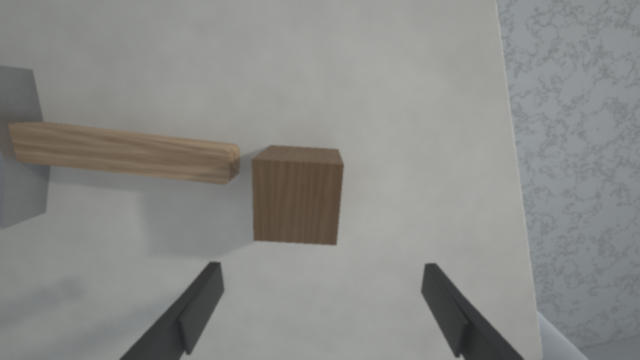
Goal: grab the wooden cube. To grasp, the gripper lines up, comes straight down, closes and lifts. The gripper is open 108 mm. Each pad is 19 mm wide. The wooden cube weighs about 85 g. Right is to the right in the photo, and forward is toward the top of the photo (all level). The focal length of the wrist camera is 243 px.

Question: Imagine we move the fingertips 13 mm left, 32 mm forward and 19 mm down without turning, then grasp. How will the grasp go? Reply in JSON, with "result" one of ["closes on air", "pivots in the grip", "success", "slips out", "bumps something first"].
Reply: {"result": "closes on air"}
